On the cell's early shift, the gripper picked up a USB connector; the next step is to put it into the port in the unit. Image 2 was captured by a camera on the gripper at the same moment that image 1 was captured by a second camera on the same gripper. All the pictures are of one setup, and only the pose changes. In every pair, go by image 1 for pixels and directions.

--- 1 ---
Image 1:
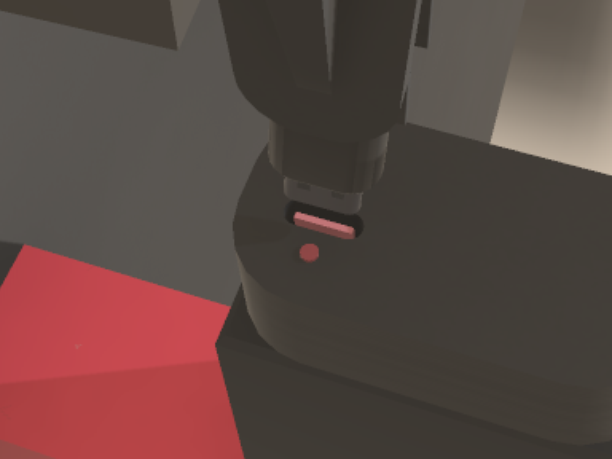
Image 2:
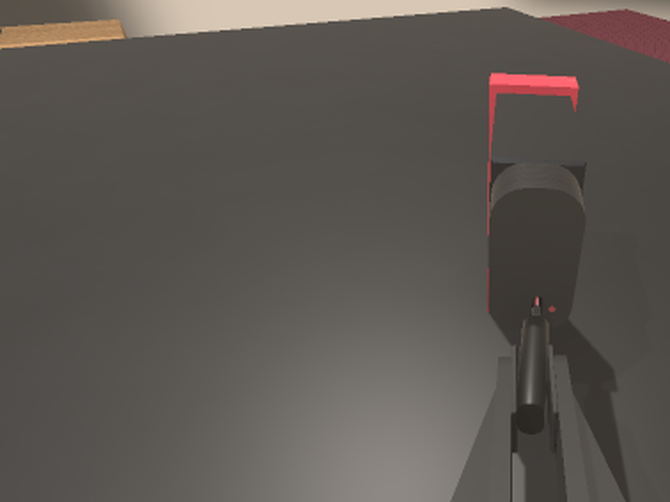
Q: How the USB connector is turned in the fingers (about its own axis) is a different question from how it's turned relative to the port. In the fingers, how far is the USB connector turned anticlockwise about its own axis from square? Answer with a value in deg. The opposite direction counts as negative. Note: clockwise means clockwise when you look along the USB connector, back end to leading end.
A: 0

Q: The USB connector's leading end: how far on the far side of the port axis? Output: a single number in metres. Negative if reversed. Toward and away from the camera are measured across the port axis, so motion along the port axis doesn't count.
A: 0.0003

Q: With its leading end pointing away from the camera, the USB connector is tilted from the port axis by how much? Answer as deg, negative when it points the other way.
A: -2

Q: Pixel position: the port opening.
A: (323, 218)

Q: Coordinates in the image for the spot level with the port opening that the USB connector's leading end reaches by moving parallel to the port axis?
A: (324, 216)

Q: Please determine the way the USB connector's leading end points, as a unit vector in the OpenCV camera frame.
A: [-0.06, 0.66, 0.75]

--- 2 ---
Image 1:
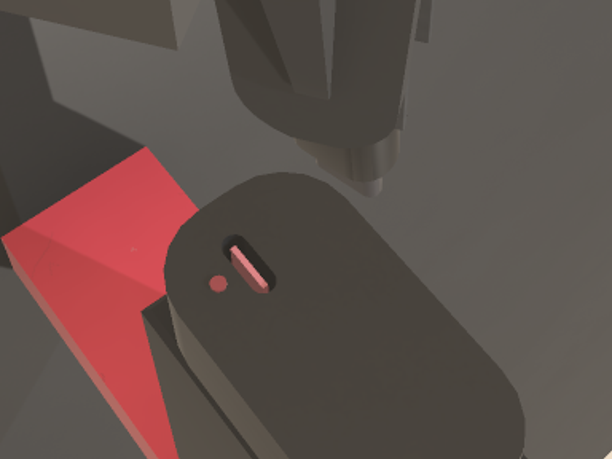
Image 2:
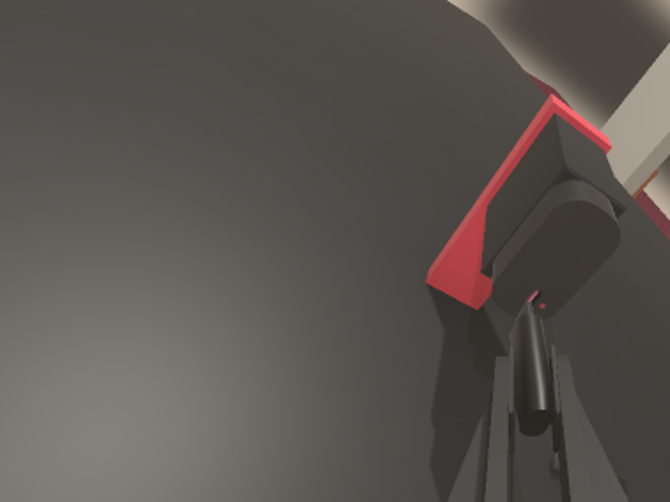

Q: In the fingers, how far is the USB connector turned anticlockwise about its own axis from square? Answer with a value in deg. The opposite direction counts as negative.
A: -22

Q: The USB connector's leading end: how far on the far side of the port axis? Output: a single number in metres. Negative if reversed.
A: -0.0008

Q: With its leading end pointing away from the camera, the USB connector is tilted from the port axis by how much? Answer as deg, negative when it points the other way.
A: 2

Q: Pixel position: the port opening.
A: (248, 263)

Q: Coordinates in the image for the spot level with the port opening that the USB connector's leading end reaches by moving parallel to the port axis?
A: (347, 264)

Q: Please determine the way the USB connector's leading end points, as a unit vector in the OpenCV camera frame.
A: [0.05, 0.58, 0.81]

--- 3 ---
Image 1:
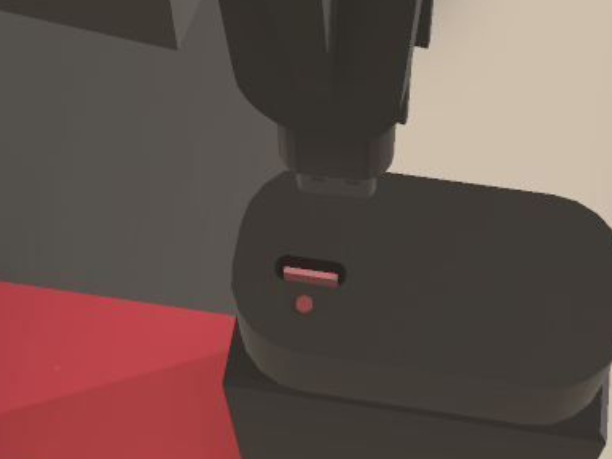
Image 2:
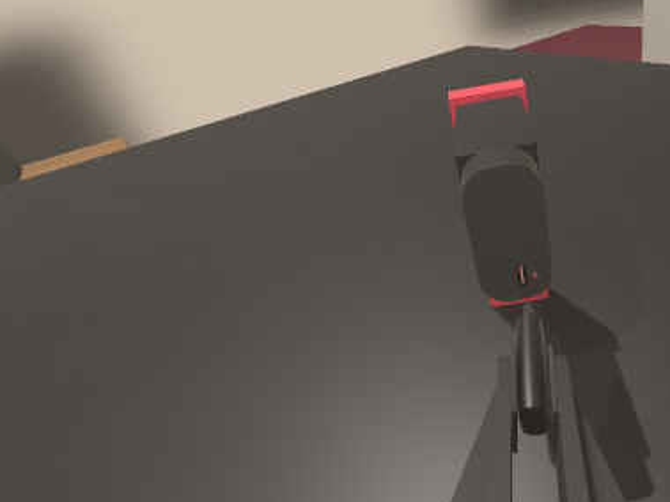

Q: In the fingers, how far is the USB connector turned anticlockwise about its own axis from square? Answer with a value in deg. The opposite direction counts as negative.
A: 9

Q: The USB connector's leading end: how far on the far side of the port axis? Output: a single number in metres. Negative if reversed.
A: -0.0009

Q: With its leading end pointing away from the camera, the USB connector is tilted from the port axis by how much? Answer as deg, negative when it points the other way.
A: -5

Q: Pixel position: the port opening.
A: (310, 270)

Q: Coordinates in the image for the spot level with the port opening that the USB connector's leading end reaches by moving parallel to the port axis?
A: (338, 276)

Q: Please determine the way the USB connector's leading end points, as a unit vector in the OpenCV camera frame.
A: [0.00, 0.62, 0.78]
